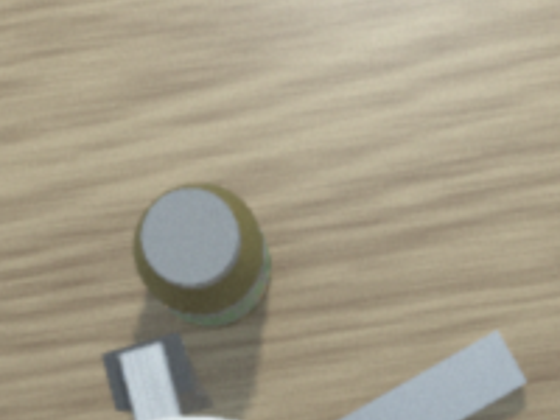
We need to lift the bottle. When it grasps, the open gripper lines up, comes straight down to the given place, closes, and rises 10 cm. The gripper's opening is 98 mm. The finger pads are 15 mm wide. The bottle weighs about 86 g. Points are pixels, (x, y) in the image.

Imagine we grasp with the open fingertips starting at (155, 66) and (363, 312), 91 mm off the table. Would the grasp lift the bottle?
No.
